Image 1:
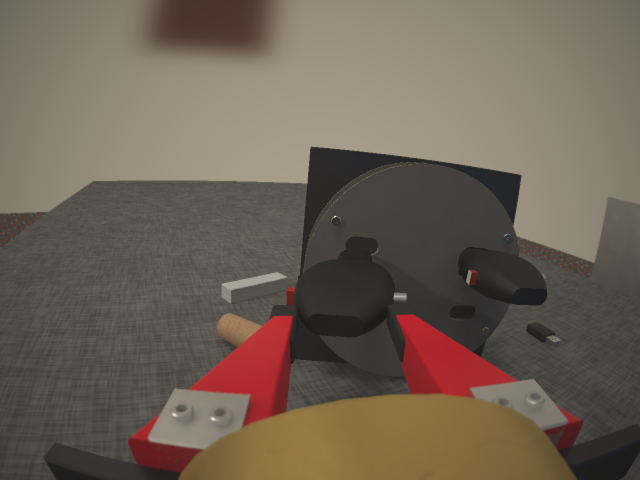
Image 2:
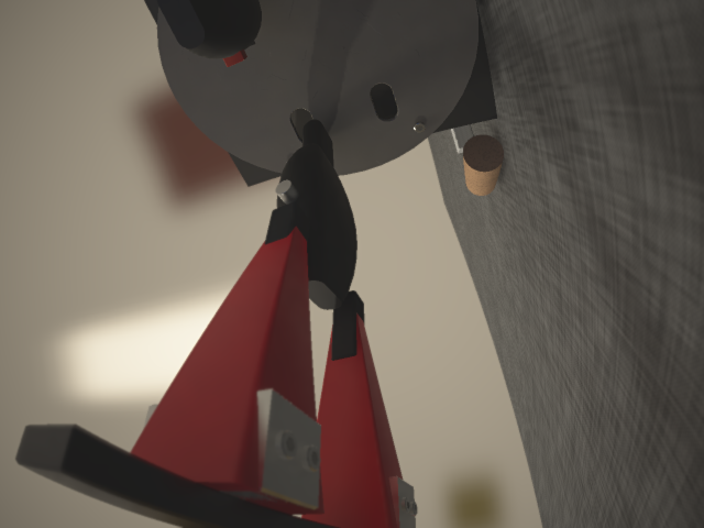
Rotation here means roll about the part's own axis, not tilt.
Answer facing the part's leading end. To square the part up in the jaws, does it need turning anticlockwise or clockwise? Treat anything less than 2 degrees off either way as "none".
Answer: none
